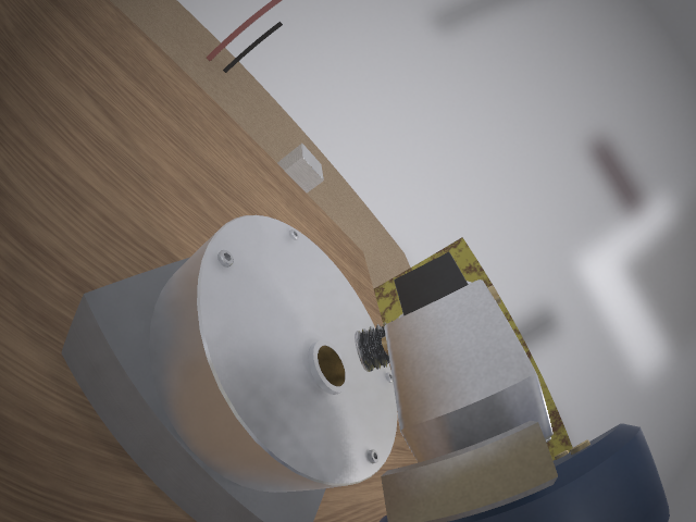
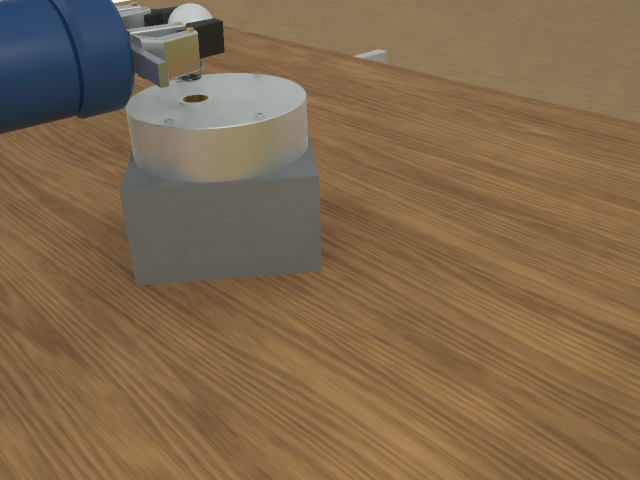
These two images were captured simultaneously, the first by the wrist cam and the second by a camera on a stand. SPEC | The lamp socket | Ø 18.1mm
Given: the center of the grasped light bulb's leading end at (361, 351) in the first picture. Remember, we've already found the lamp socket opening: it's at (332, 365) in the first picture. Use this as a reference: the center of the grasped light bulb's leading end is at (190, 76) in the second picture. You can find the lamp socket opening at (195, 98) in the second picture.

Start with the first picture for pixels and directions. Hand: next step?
Tilt the grasped light bulb's back end 9.3° toward the top of the picture and 13.2° toward the viewer, pivoting on its leading end. Shift the grasped light bulb 2.3 mm away from the viewer. Then slide it straight in.
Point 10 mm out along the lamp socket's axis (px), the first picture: (352, 356)
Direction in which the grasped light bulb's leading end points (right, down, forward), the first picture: [-0.94, 0.32, 0.14]
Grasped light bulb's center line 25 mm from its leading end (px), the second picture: (191, 43)
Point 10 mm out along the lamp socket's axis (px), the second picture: (193, 84)
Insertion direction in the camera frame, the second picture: [0.04, 0.88, 0.47]
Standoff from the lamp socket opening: 15.5 mm
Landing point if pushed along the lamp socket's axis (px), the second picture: (192, 98)
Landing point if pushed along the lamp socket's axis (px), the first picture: (329, 366)
